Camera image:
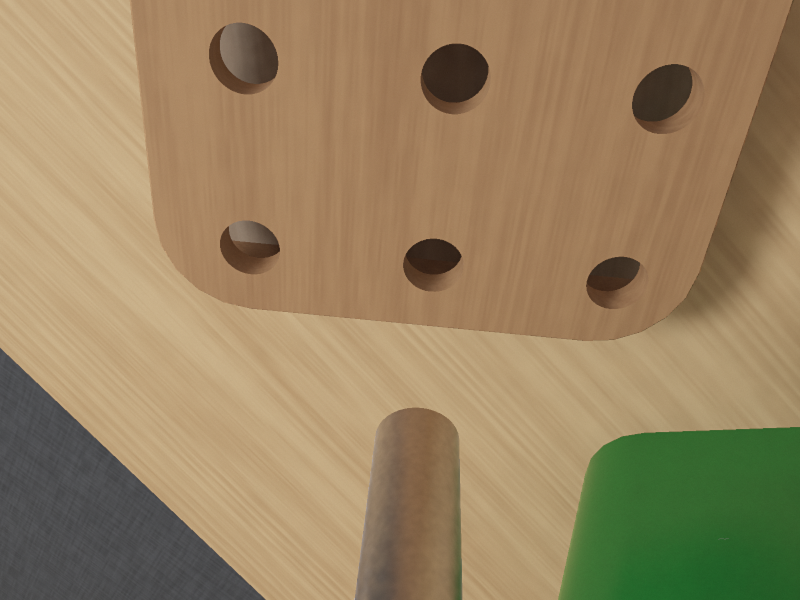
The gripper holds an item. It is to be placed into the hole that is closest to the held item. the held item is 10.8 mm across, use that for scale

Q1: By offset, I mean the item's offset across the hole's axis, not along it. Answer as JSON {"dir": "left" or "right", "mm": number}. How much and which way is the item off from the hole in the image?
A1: {"dir": "left", "mm": 1.4}
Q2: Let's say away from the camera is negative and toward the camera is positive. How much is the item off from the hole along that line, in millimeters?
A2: +2.4 mm
